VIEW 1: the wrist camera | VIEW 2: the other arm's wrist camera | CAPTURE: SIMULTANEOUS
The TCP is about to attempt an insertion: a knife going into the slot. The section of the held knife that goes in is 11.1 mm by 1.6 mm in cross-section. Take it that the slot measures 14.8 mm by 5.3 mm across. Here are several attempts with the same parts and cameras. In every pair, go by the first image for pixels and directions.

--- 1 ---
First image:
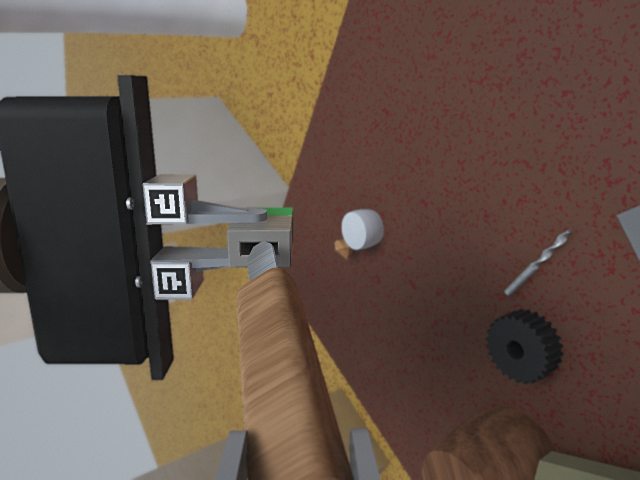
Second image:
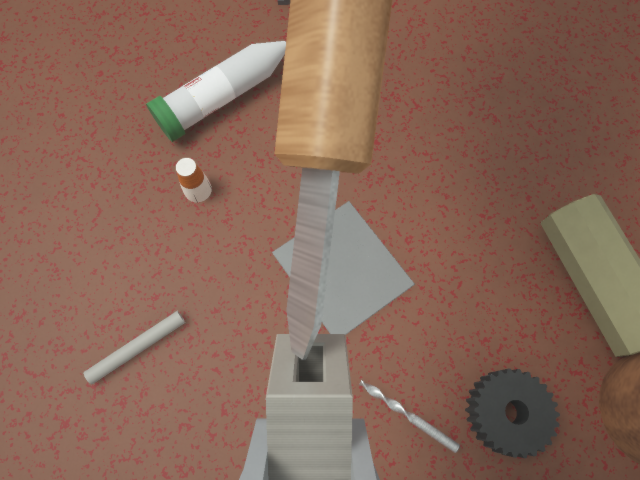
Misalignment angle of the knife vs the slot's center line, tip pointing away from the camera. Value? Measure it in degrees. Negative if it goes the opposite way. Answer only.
-4

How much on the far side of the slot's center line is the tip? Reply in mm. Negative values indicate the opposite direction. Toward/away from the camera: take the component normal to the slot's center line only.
-2.2

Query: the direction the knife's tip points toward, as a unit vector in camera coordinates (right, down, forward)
[-0.18, -0.40, 0.90]

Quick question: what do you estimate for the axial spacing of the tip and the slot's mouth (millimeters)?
1.2 mm

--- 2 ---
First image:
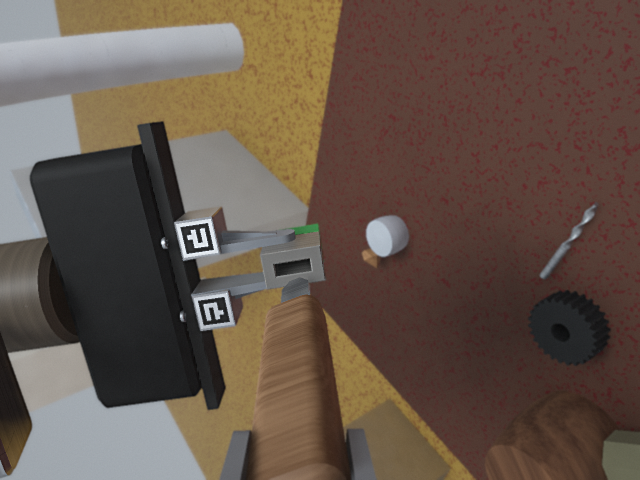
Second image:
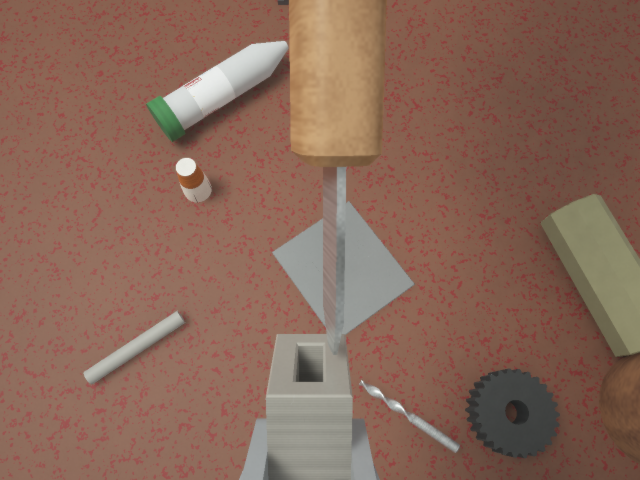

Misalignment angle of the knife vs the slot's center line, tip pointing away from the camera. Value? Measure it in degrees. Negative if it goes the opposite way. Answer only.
0

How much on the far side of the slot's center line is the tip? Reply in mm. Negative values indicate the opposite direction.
4.4

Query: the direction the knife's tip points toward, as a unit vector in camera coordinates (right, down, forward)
[-0.05, -0.26, 0.96]

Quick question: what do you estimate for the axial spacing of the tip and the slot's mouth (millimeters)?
2.4 mm

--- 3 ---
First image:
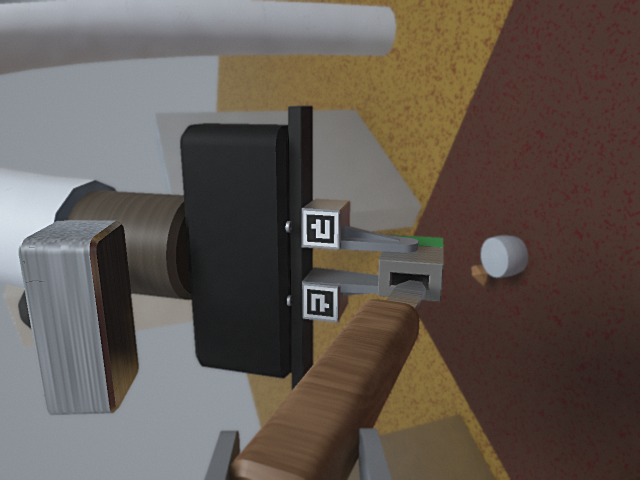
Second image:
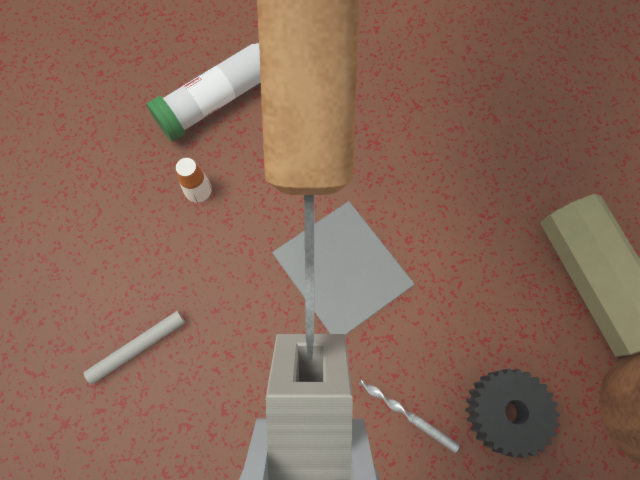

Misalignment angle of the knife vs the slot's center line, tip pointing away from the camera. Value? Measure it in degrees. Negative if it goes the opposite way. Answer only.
-1

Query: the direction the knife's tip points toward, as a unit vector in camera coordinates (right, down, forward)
[0.39, -0.26, 0.89]

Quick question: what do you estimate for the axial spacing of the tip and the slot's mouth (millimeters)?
0.5 mm

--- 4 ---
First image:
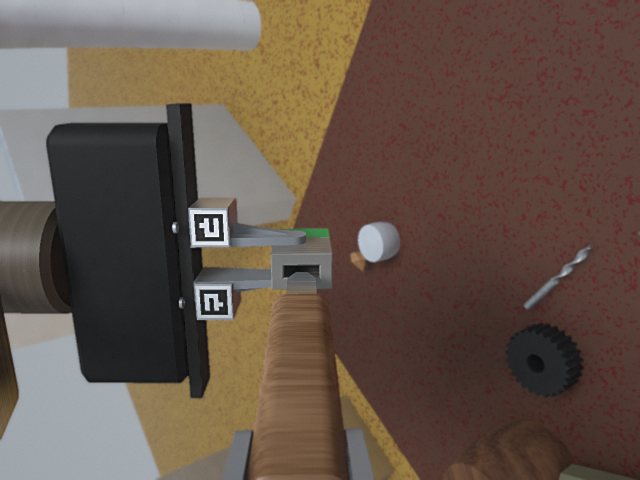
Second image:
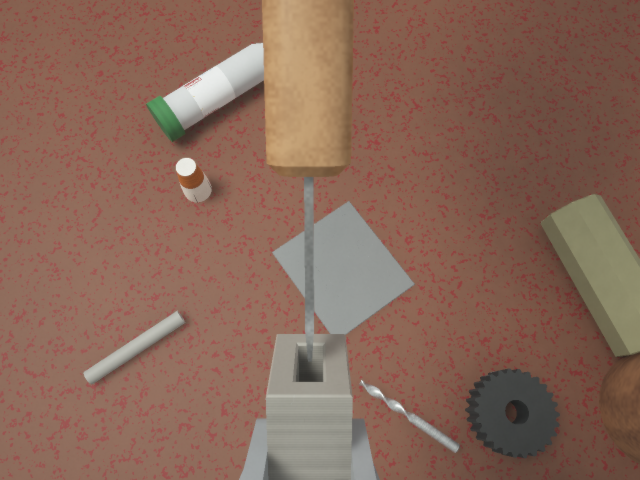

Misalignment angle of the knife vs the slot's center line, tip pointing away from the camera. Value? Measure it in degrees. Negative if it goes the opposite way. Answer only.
0

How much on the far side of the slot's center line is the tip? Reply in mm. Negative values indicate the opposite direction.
0.0

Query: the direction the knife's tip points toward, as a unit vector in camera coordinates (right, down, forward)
[-0.03, -0.29, 0.96]

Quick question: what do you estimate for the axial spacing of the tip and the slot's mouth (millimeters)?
1.1 mm

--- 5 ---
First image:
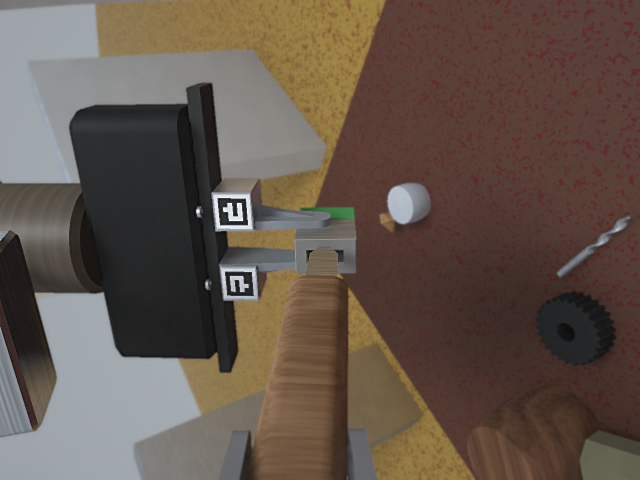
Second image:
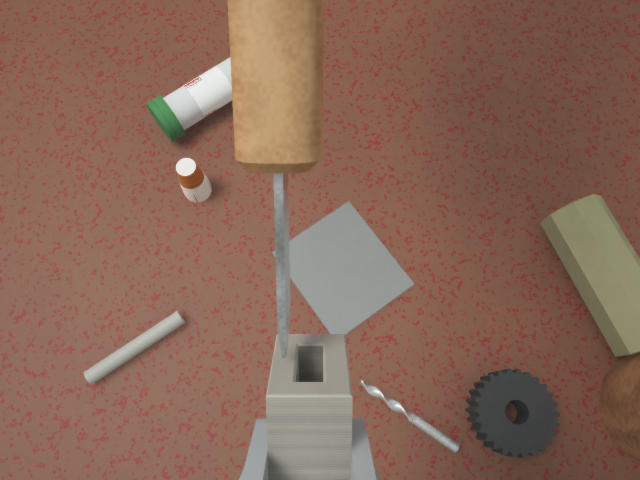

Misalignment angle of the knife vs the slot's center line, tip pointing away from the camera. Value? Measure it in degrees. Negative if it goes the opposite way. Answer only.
0

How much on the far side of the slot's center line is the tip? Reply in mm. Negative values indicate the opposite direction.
-5.1

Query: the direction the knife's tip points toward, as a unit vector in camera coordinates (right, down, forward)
[0.06, -0.39, 0.92]

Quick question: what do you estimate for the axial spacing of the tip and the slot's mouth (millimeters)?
2.0 mm

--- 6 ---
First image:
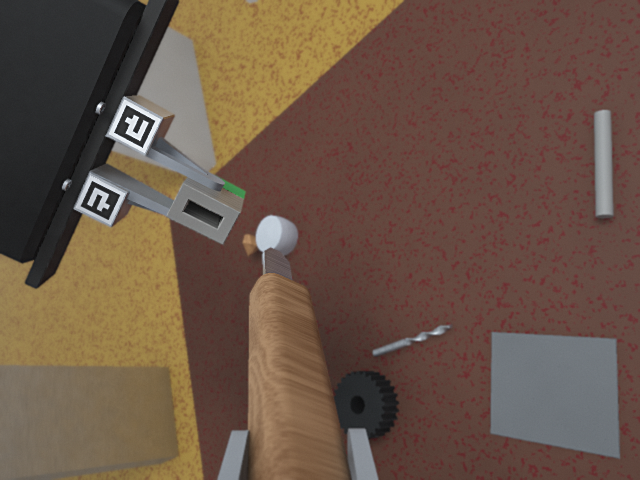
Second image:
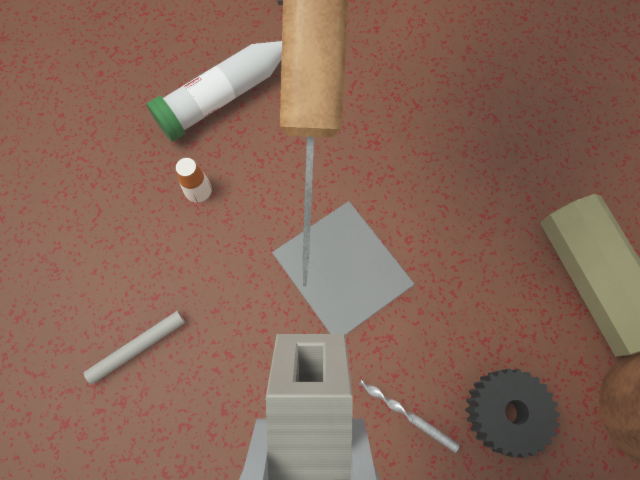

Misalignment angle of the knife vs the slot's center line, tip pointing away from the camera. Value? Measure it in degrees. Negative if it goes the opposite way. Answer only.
-3

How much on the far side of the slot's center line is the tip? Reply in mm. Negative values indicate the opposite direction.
6.9

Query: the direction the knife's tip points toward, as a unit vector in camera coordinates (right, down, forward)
[-0.12, -0.38, 0.92]

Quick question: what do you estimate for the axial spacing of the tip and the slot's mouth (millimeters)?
4.8 mm
